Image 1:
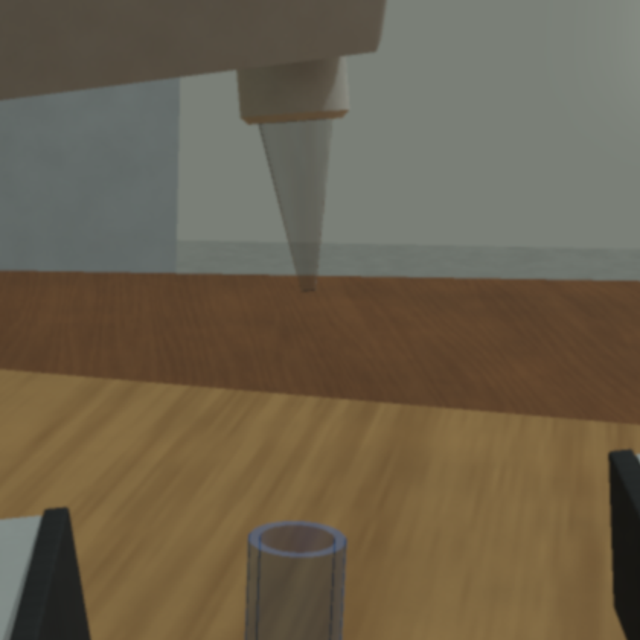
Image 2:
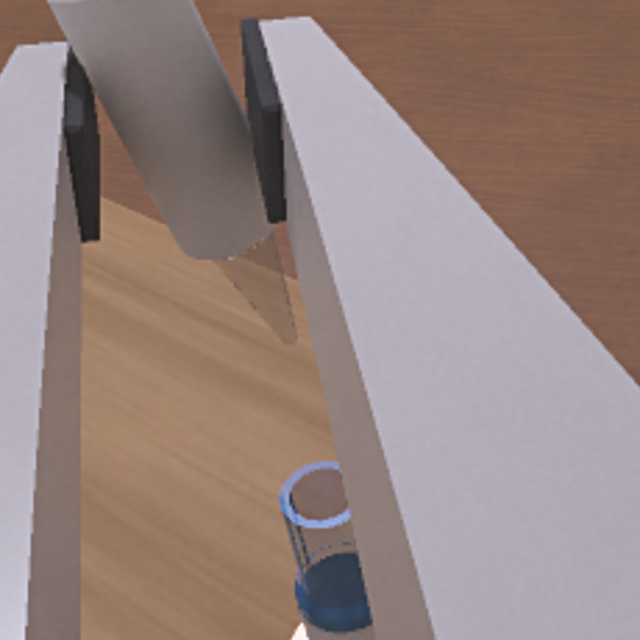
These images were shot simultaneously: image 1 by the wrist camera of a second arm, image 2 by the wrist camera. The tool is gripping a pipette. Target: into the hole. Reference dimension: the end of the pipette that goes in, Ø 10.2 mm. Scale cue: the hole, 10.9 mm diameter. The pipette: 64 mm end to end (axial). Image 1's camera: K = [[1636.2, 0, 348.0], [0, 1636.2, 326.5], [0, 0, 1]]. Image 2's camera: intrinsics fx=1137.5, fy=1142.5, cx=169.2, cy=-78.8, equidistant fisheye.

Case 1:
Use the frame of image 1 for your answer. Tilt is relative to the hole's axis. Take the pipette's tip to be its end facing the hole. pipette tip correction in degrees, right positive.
-7
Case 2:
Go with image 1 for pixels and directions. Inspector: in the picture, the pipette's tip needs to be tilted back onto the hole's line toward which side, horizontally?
Left
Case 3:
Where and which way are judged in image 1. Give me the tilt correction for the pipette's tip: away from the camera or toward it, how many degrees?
Away from the camera, 7°
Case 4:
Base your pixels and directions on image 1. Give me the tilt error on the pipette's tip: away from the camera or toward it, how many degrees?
Toward the camera, 7°
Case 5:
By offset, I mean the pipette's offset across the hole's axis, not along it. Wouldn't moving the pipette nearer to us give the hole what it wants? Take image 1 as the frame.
No
